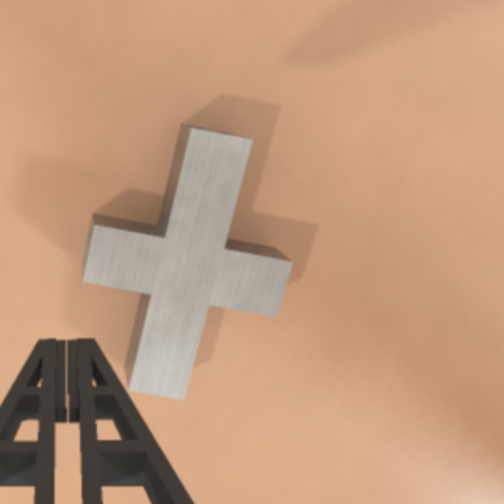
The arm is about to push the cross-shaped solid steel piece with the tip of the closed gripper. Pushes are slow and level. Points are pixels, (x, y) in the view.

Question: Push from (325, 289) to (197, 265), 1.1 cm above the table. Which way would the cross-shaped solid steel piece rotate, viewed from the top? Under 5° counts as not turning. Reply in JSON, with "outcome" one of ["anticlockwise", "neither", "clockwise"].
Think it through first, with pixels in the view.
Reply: In the view, it goes mostly left.
The center of mass is at (182, 263).
The push's line passes through the center of mass.
Pushing left, through the center of mass, slides it with almost no turn.
Answer: {"outcome": "neither"}
